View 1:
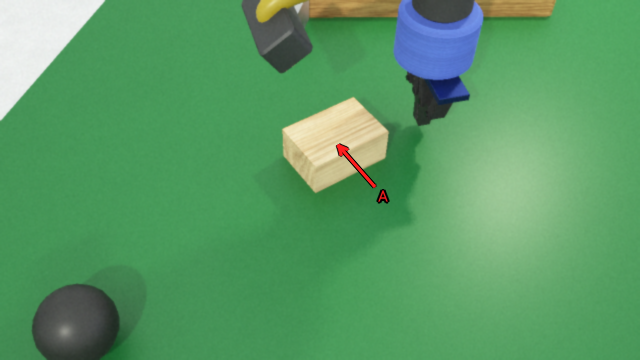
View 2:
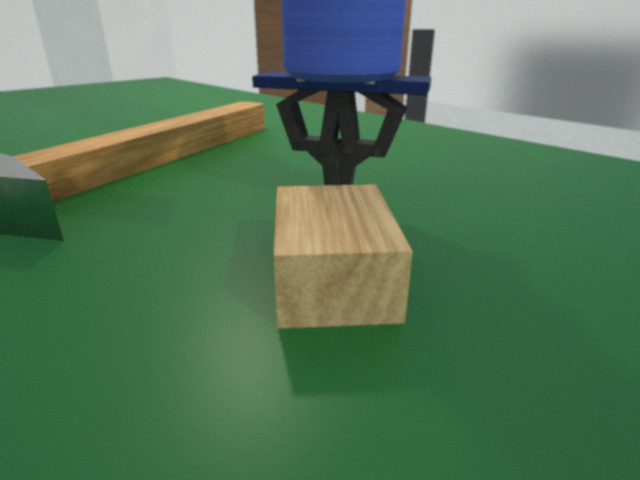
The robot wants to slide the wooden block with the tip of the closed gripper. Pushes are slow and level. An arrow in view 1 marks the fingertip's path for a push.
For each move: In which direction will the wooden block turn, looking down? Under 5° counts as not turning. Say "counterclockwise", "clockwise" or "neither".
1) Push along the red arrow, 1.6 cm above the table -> neither
